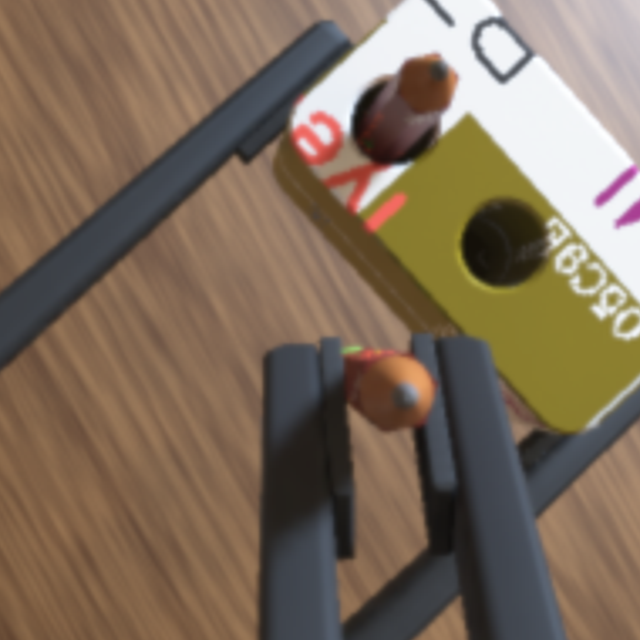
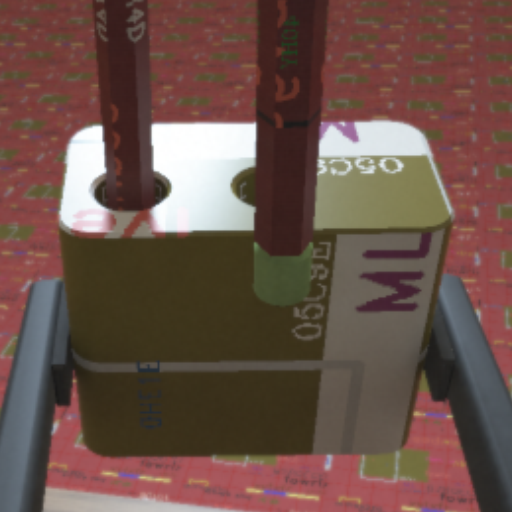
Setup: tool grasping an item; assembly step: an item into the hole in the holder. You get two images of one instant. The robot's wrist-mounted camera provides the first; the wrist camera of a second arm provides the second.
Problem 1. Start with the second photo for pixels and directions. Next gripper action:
Move the item 2.2 mm to the left and 25.3 mm away from the viewer. Then slide it straight in.

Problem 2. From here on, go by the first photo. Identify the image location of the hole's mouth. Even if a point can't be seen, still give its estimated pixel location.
[503, 245]

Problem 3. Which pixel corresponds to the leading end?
[352, 375]

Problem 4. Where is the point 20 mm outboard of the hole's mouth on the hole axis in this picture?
[535, 235]

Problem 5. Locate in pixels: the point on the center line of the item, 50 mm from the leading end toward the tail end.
[378, 385]

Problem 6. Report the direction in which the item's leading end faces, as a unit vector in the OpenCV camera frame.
[0.01, -0.06, 1.00]

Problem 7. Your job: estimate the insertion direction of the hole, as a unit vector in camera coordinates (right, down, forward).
[-0.03, -0.06, 1.00]

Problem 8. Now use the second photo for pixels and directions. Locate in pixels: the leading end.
[281, 293]

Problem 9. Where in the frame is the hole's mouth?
[272, 186]

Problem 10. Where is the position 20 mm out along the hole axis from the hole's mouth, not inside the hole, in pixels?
[279, 59]

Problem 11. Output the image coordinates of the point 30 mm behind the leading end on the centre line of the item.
[289, 79]

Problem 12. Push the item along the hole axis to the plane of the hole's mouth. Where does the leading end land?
[281, 294]

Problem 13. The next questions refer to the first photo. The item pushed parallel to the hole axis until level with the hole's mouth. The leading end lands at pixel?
[352, 375]

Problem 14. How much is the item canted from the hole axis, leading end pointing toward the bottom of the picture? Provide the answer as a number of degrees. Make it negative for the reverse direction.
0

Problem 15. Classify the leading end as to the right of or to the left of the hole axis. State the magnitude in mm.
Left, 19.3 mm

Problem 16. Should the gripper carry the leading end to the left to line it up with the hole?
No
